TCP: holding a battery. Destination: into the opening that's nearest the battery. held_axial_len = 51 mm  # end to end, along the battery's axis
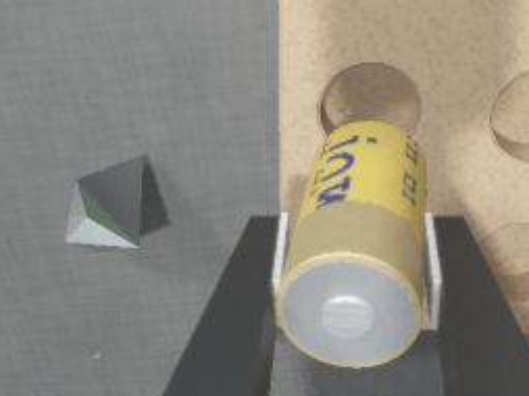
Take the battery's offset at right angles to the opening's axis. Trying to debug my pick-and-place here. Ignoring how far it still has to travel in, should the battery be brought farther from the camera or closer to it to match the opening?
Closer

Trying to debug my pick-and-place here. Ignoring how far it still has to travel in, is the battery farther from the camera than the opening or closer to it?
Farther

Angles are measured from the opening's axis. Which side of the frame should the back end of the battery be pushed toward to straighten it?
Right

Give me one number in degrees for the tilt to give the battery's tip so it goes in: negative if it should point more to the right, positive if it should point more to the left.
+6°

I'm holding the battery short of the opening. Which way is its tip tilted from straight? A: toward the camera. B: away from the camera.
A

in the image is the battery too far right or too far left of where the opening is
too far left

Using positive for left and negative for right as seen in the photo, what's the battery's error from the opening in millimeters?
+1 mm
